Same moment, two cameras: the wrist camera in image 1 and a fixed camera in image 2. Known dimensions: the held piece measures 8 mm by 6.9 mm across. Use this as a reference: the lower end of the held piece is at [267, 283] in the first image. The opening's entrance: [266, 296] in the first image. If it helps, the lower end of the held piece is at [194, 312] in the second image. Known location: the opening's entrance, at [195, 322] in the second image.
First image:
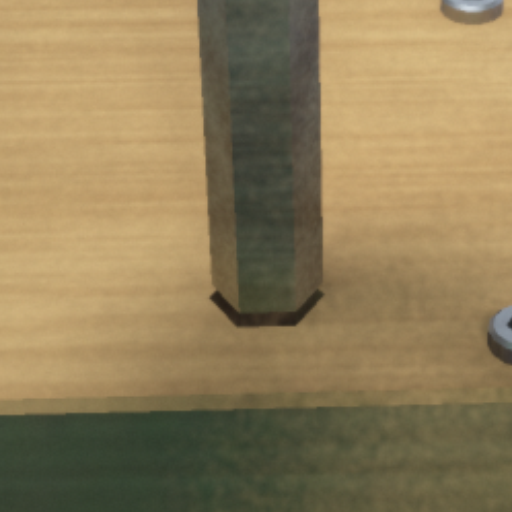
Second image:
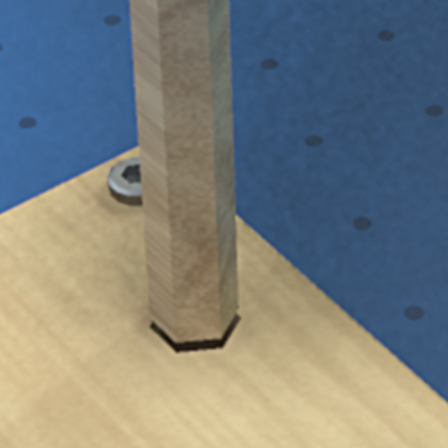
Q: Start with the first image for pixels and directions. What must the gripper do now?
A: It's lined up and straight, so guide it straight in.
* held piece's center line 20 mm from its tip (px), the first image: [259, 38]
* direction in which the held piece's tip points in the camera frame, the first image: [0.01, 0.82, 0.57]
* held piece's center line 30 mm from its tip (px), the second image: [181, 50]
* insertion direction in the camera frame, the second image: [0.04, 0.77, 0.63]
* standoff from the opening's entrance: 1.1 mm
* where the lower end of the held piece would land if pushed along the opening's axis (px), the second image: [194, 321]
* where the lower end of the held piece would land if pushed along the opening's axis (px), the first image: [268, 296]
